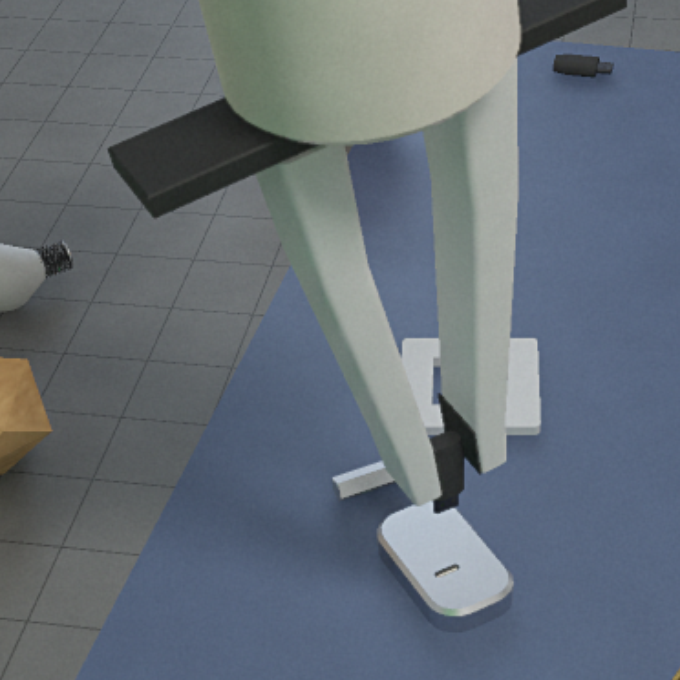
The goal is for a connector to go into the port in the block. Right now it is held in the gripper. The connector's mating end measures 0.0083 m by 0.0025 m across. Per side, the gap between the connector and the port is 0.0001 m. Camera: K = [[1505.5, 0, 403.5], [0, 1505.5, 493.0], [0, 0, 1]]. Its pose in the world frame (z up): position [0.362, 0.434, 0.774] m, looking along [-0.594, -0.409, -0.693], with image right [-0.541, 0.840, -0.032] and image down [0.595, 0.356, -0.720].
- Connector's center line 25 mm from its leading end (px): (444, 444)
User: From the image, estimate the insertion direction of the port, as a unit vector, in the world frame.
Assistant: [0.00, 0.00, -1.00]
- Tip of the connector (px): (445, 508)
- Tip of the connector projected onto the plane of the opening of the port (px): (446, 570)
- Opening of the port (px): (447, 570)
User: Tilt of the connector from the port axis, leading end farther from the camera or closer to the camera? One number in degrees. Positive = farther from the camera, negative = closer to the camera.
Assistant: 0
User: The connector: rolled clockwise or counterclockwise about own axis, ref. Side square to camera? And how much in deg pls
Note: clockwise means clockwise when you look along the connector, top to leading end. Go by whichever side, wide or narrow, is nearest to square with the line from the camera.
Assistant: Counterclockwise, 29°
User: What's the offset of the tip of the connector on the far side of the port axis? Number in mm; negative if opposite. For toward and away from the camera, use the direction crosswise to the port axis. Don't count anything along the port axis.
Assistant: 0
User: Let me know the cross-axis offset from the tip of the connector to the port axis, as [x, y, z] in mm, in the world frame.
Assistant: [0.0, 0.1, 0.0]
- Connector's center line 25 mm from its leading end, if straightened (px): (444, 444)
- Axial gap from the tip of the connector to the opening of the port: 27 mm
